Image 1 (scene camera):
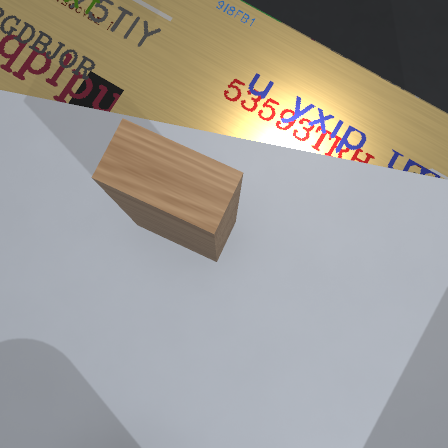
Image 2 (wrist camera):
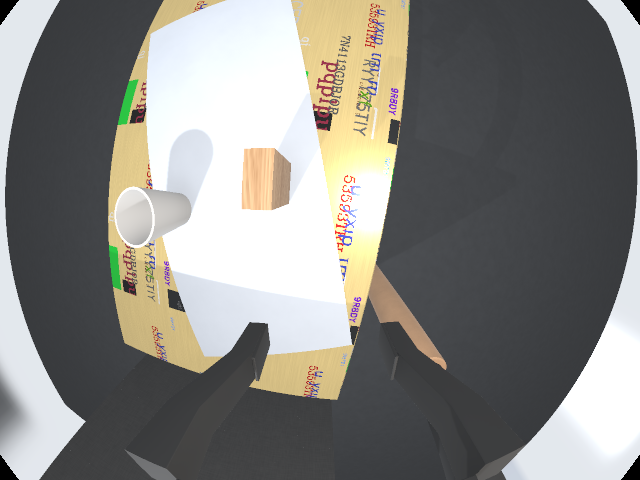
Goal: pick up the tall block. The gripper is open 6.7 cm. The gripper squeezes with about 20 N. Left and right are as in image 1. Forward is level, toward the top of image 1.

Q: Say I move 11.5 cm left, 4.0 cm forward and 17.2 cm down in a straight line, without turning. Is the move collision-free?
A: No.
